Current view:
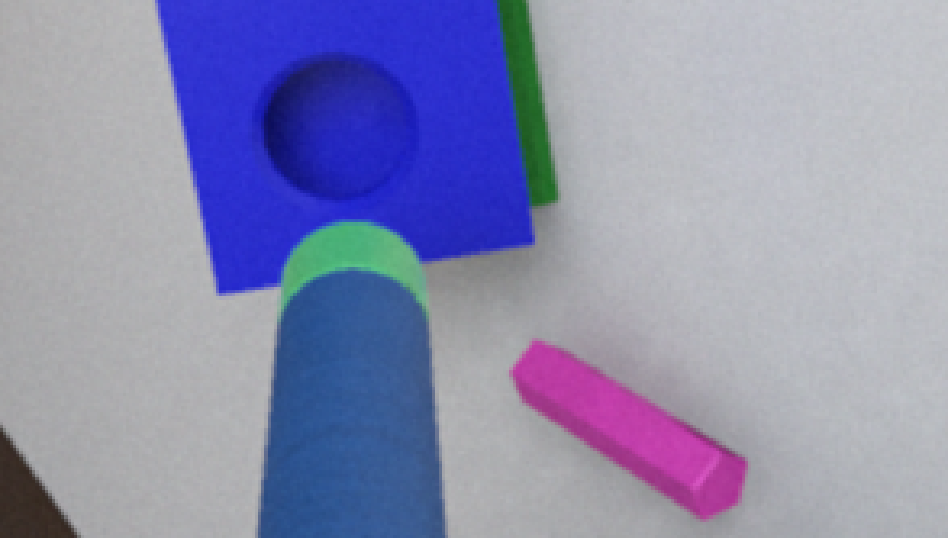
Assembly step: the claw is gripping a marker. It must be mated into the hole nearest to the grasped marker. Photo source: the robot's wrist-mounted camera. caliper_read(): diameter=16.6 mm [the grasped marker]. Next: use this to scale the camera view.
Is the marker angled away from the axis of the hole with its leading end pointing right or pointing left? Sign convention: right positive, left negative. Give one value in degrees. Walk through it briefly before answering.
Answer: Leading end at (353, 286)
50 mm back along its center line: (352, 507)
If it were straight, that would be at (342, 483)
The difference has a component of 12.1 px right
At about 11.17 px/mm, that's 12.1 / 11.17 = 1.1 mm
Its tail end leans asin(1.1 / 50) = 1° that way, so its leading end points left
Answer: -1

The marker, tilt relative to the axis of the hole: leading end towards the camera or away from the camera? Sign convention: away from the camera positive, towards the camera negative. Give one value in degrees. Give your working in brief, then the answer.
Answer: Leading end at (353, 286)
50 mm back along its center line: (352, 507)
If it were straight, that would be at (342, 483)
The difference has a component of 22.9 px away from the camera
At about 10.19 px/mm, that's 22.9 / 10.19 = 2.2 mm
Its tail end leans asin(2.2 / 50) = 3° that way, so its leading end points towards the camera
Answer: -3
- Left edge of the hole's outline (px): (262, 128)
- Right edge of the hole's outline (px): (408, 140)
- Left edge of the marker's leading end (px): (289, 281)
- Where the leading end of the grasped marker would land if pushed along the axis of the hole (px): (362, 134)
